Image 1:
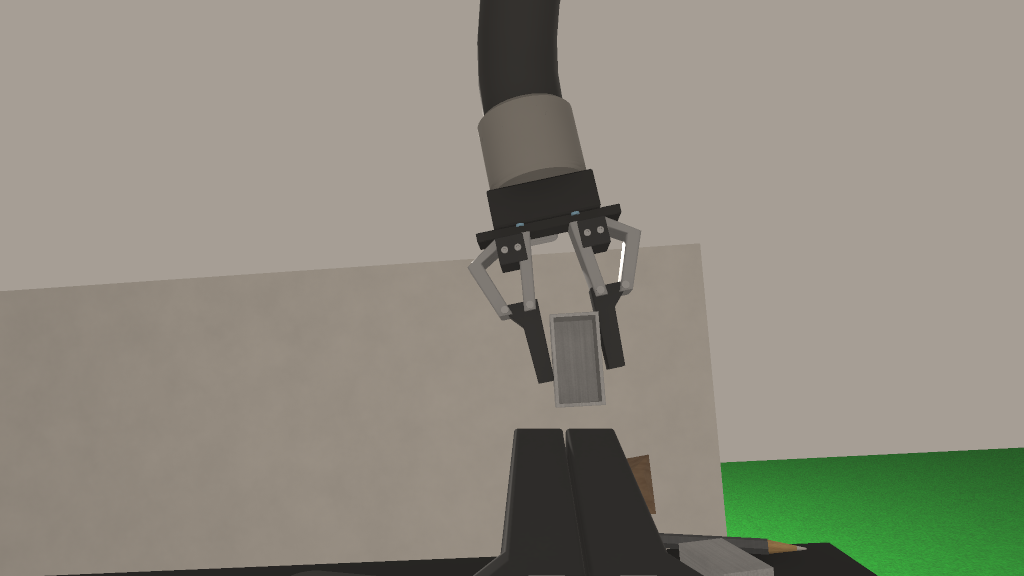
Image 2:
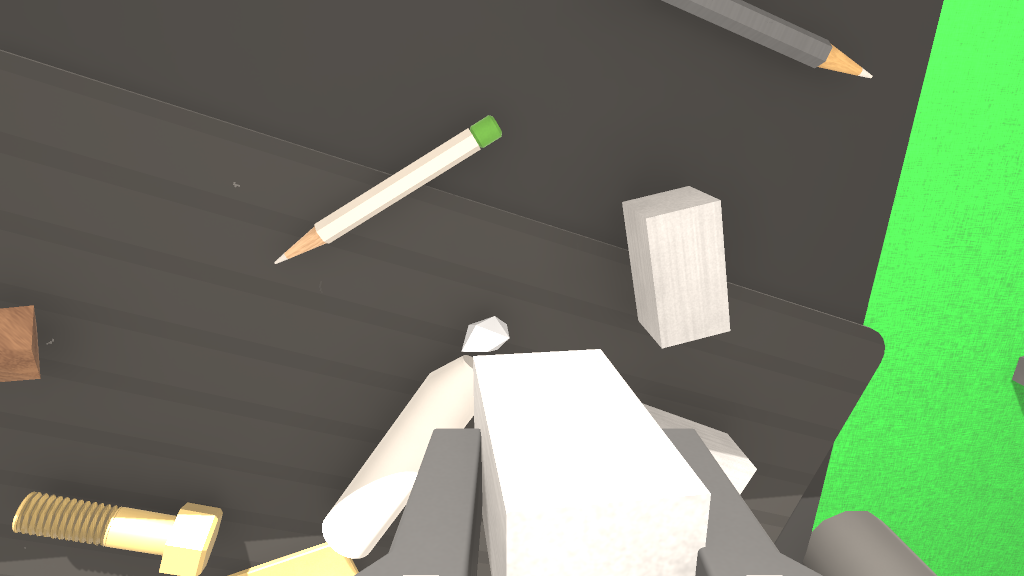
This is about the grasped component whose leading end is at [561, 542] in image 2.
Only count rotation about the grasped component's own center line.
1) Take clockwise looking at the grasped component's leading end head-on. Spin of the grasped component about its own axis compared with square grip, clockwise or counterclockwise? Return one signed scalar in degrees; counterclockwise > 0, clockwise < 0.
-8
